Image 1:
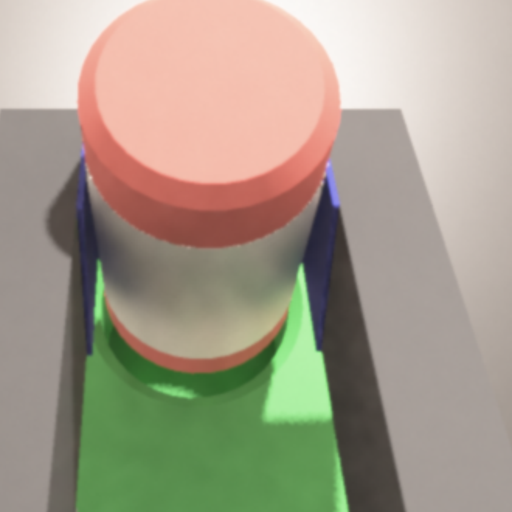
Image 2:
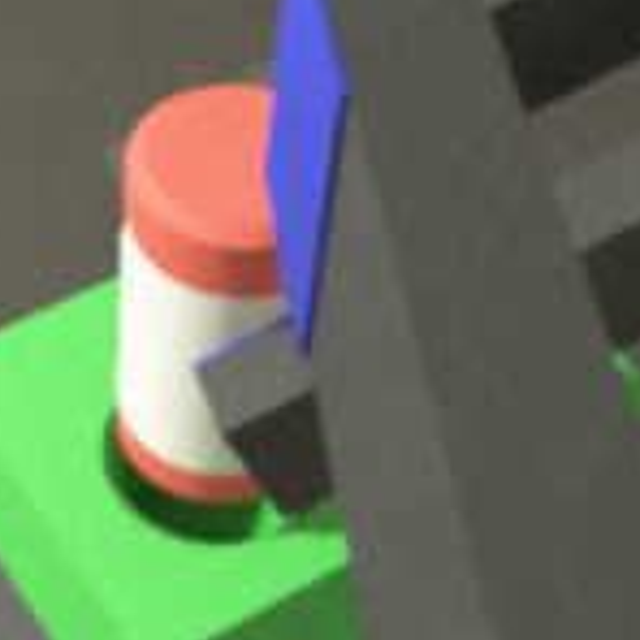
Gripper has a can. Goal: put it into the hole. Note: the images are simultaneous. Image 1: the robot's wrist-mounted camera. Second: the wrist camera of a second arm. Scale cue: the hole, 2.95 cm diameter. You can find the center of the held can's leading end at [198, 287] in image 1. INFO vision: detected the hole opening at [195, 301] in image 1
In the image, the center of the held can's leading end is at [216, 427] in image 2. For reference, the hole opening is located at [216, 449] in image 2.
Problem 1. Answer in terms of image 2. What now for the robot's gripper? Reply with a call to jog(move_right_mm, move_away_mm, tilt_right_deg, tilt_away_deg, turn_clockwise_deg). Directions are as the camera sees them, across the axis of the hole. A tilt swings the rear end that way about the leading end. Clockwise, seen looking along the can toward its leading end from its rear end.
jog(0.3, -0.2, 0, 0, 0)
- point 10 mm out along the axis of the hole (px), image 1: [197, 275]
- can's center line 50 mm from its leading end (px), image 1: [208, 110]
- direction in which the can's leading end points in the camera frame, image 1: [-0.06, 0.46, 0.89]
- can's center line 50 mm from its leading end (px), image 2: [238, 183]
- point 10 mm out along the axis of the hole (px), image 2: [220, 406]
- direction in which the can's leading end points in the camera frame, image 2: [-0.02, 0.73, 0.69]
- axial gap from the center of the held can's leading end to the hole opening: 0.0048 m
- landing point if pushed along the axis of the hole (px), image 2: [214, 448]
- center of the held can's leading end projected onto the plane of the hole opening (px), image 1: [197, 300]
